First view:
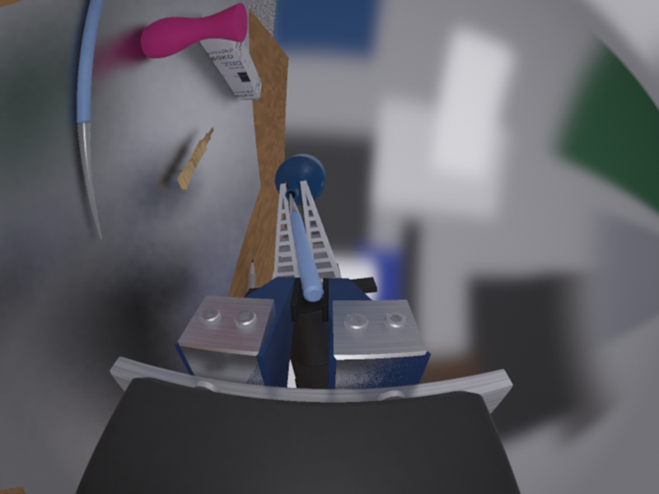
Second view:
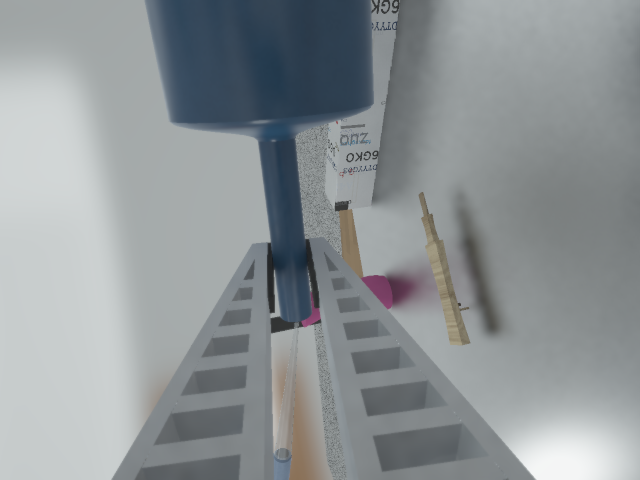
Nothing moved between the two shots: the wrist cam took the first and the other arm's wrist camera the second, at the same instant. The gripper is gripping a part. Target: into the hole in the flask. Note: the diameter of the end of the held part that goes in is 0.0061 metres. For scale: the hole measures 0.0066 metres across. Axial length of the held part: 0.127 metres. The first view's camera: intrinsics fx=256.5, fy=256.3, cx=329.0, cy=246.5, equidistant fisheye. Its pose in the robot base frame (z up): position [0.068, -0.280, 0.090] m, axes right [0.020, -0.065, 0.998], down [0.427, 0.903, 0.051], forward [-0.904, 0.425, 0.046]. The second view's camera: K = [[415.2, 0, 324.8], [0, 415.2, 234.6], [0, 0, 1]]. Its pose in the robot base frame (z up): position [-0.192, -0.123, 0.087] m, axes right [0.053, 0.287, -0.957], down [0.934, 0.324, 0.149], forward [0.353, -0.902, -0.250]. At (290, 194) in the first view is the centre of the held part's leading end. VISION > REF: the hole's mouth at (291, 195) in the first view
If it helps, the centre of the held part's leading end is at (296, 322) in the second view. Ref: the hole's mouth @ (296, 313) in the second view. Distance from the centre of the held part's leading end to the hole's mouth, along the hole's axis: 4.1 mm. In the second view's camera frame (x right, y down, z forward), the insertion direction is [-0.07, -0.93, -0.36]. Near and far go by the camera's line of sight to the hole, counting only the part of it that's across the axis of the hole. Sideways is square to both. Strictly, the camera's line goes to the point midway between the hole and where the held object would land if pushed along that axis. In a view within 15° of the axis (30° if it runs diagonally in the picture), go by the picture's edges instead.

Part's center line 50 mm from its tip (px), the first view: (295, 215)
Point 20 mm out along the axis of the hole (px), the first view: (287, 201)
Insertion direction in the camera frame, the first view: [0.00, -0.43, 0.90]
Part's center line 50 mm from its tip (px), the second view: (283, 450)
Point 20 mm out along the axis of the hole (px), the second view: (302, 367)
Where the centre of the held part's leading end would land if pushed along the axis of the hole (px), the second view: (295, 310)
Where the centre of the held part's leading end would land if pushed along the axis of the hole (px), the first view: (291, 193)
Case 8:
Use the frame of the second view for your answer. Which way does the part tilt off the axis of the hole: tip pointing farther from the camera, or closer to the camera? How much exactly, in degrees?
Farther, 2.3°
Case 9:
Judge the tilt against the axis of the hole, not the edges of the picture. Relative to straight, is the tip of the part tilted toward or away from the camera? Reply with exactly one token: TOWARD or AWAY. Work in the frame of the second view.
AWAY
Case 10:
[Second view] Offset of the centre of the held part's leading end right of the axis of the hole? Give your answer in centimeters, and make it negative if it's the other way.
0.0
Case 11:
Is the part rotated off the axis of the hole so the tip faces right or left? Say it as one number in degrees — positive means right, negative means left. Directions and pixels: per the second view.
11.2
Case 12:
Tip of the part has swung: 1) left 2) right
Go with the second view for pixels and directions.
2
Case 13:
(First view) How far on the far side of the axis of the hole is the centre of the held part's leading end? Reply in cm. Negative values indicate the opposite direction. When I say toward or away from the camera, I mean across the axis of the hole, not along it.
-0.1
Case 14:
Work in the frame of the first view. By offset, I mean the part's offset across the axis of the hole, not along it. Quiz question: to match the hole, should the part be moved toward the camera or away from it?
Away from it
